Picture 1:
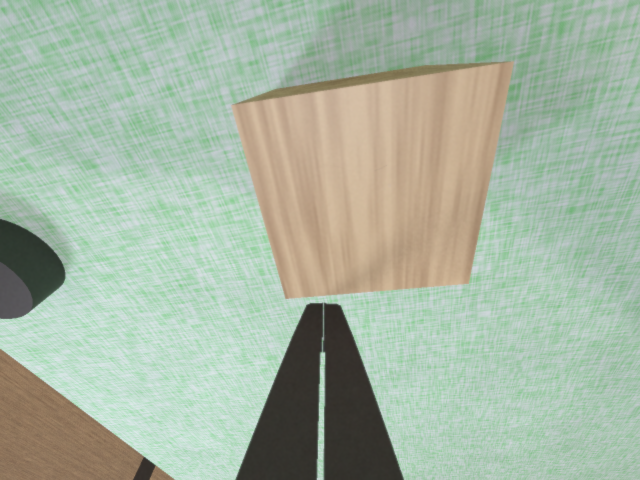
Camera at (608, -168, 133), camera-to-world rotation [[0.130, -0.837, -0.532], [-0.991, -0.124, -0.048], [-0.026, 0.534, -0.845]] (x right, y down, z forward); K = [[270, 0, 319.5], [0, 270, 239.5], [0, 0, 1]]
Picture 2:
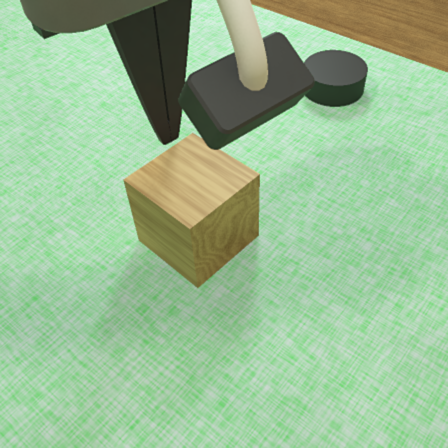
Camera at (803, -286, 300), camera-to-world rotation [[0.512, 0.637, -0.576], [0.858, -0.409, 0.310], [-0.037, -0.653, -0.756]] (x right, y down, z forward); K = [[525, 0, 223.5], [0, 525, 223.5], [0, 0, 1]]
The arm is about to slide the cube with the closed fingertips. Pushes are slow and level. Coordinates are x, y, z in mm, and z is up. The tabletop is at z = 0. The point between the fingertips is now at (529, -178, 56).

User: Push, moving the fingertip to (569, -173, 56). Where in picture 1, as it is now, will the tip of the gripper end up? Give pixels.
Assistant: (323, 216)

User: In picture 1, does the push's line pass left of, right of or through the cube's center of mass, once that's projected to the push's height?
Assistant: Left of it

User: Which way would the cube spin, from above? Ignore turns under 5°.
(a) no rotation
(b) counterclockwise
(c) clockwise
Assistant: c

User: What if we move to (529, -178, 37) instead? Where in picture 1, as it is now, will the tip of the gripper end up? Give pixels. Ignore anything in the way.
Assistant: (324, 276)

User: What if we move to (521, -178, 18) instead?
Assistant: (322, 264)

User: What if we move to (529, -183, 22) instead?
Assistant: (333, 258)

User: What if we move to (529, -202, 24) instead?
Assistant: (371, 264)

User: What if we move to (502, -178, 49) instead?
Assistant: (316, 335)

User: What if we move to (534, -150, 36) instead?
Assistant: (263, 257)

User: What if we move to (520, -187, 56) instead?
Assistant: (340, 324)
